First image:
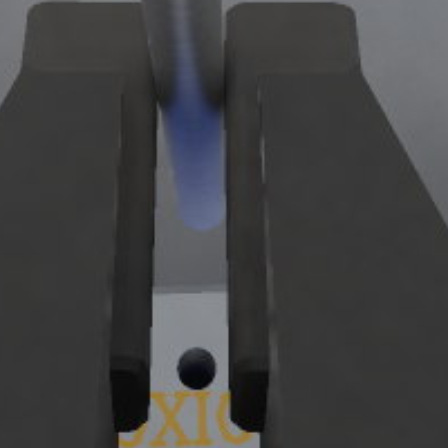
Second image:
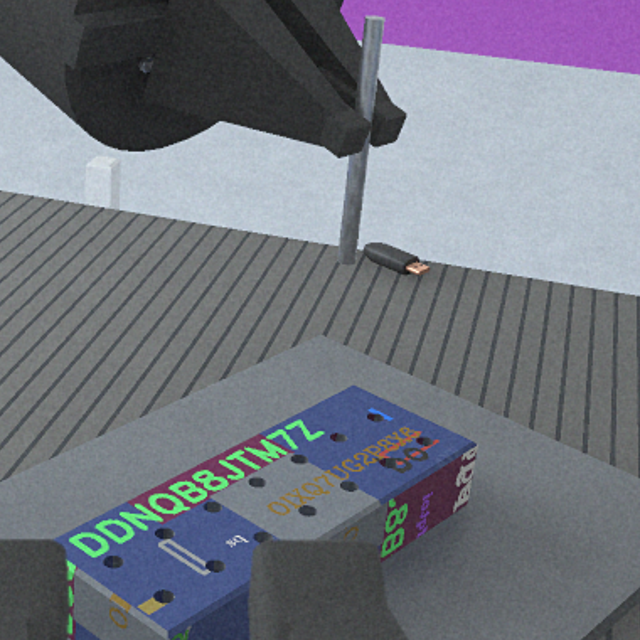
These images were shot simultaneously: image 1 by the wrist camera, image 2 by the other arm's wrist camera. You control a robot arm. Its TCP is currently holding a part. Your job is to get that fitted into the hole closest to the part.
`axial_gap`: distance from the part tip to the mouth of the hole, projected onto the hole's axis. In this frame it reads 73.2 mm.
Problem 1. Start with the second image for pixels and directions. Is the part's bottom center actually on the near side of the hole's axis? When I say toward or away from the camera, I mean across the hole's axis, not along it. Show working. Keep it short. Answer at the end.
Bottom at (346, 261), hole at (307, 510)
Gap along the axis ≈ 73.2 mm
Pushed straight in, it lands at (316, 516)
Its miss has a component of 4.3 px to the near side
Scale that way ≈ 2.16 px/mm
Offset = 4.3 / 2.16 = 2.0 mm
Final answer: Yes

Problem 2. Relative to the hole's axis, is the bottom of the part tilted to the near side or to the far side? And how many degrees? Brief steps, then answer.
Bottom at (346, 261)
50 mm back along its center line: (370, 53)
If it were straight, that would be at (370, 55)
The difference has a component of 2.1 px to the far side
At about 1.1 px/mm, that's 2.1 / 1.1 = 1.9 mm
Its upper end leans asin(1.9 / 50) = 2° that way, so its bottom points to the near side
Final answer: 2 deg to the near side
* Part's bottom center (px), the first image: (202, 204)
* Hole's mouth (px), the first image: (196, 368)
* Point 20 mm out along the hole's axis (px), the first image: (197, 344)
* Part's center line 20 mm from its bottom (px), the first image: (195, 141)
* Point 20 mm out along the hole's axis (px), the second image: (315, 446)
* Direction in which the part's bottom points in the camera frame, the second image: [-0.05, 0.92, 0.39]
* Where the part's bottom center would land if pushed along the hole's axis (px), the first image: (197, 342)
